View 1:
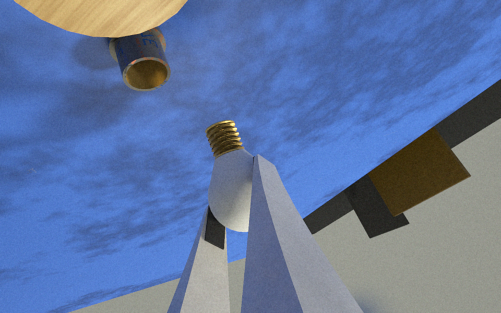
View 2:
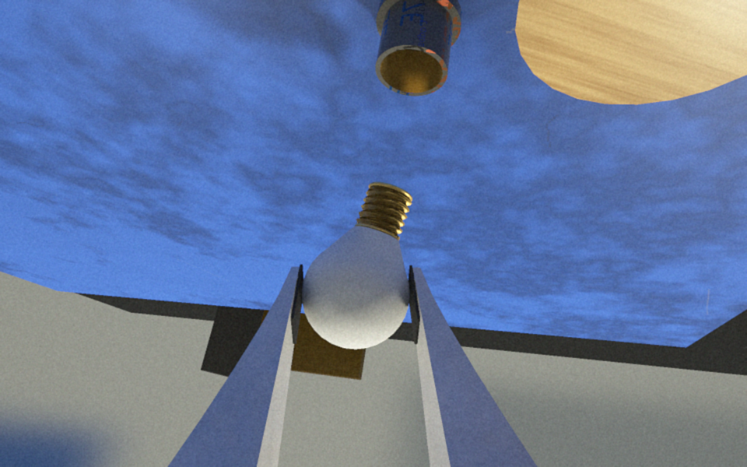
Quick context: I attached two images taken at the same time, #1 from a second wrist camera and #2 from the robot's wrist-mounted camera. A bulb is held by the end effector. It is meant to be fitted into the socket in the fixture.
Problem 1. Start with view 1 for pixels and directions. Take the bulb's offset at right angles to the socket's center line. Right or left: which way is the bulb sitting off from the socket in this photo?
right

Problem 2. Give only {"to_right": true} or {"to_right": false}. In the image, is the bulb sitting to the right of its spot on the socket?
{"to_right": true}

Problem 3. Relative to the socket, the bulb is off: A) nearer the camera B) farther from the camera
B

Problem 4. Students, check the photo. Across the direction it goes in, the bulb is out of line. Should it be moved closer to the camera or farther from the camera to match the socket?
Closer

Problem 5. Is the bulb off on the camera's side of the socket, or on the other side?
the other side

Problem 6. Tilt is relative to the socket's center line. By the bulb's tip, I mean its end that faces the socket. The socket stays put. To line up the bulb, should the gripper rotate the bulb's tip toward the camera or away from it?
Rotate the tip 14.0° away from the camera.

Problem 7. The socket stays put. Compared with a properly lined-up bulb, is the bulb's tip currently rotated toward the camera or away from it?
The tip is rotated 14.0° toward the camera.

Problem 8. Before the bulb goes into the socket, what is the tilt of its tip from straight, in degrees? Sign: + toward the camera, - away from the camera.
+14.0°
